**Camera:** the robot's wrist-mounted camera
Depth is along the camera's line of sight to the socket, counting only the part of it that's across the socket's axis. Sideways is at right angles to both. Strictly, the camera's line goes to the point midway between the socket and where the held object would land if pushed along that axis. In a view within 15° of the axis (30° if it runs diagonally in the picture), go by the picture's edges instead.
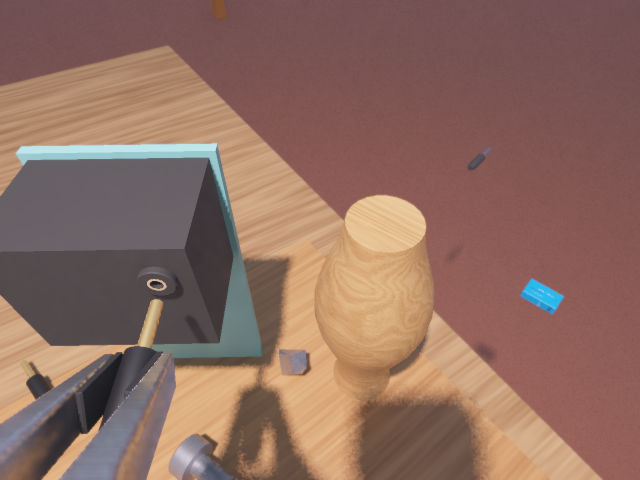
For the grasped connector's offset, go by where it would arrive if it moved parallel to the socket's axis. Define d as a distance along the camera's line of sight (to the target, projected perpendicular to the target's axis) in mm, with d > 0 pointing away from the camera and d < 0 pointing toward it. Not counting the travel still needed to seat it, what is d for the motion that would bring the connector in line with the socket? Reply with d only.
2

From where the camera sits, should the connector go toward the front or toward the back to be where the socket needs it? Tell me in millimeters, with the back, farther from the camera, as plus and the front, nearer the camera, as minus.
+2 mm

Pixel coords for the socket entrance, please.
(156, 284)

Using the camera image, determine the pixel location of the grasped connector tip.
(157, 301)

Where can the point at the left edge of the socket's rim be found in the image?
(149, 283)

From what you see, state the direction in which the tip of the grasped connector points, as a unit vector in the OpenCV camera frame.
[-0.02, -0.74, 0.67]

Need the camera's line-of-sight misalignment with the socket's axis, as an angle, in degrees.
56°

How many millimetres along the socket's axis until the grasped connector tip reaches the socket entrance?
7 mm

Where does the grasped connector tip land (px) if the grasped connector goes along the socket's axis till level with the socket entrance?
(163, 283)

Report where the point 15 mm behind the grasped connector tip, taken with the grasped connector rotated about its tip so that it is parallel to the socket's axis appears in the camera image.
(144, 344)

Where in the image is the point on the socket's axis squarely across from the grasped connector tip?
(151, 303)
